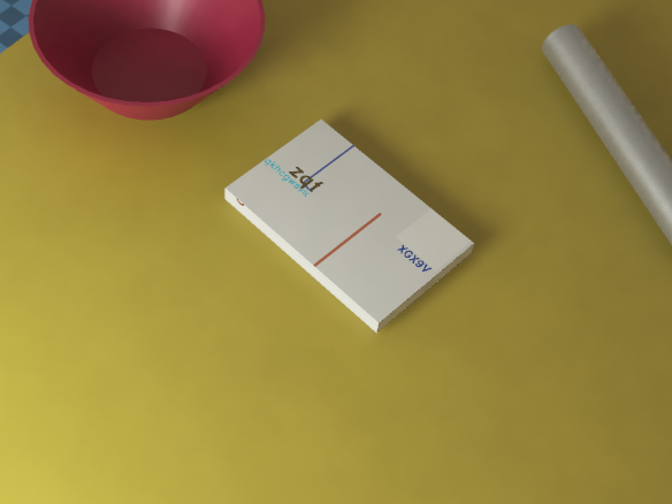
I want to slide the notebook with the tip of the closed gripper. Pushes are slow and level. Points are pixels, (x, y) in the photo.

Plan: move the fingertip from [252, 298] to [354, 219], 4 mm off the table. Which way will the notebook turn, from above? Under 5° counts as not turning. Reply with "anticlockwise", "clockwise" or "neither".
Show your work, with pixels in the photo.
In the photo, it goes mostly right.
The center of mass is at [347, 220].
The push's line passes through the center of mass.
Pushing right, through the center of mass, slides it with almost no turn.
Answer: neither
